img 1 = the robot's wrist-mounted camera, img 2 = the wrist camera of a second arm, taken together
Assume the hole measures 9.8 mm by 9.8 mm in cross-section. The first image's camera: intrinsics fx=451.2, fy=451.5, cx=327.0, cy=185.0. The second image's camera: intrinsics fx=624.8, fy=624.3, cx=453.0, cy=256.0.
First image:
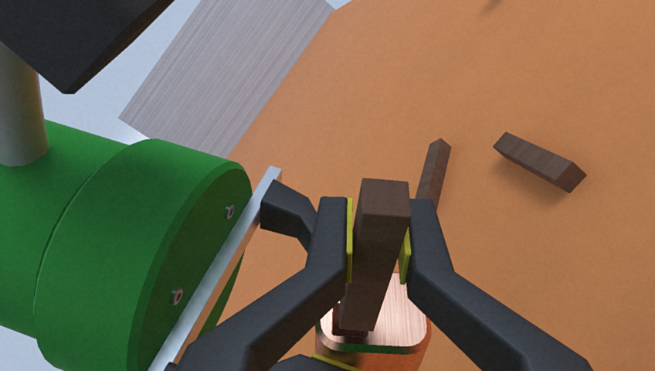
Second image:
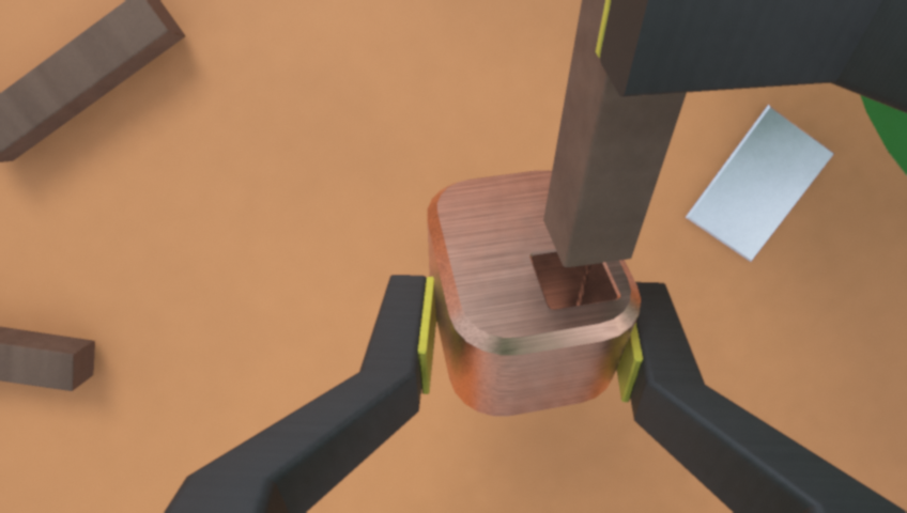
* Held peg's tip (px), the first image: [356, 314]
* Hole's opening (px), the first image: [350, 319]
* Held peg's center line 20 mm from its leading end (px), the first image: [365, 276]
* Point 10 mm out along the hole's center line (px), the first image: [351, 301]
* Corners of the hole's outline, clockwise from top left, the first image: [333, 303], [366, 305], [367, 336], [332, 334]
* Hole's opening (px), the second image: [573, 275]
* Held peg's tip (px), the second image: [586, 238]
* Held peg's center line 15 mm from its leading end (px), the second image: [608, 148]
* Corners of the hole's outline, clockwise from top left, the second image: [530, 254], [595, 244], [619, 297], [550, 308]
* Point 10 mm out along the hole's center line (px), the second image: [585, 226]
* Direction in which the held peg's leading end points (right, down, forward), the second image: [-0.02, 0.69, 0.72]
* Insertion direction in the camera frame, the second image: [0.00, 0.64, 0.76]
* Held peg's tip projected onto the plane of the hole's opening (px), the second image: [579, 265]
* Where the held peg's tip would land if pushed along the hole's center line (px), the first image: [355, 324]

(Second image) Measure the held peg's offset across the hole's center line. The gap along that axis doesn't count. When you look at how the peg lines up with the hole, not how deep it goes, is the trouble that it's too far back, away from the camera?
Yes

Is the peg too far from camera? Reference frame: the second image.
Yes

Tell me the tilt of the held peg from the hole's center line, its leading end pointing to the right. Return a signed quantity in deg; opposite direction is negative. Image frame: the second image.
0.0

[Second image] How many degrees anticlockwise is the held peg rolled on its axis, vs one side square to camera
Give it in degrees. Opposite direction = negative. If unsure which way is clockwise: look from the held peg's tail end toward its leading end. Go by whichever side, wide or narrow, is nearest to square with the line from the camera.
29.0

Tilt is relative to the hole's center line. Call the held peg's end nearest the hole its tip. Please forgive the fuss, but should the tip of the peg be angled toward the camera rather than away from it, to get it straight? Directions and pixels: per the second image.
No

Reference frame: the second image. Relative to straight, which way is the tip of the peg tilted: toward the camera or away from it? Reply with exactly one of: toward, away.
toward

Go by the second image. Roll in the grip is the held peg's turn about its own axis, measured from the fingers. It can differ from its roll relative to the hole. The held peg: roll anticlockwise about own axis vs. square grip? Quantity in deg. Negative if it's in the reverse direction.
-0.1

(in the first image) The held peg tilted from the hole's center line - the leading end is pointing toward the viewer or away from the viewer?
Away

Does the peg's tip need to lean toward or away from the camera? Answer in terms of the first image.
It needs to lean toward the camera.

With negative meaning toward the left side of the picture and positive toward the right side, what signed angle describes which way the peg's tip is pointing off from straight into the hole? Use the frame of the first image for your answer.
-3.5°
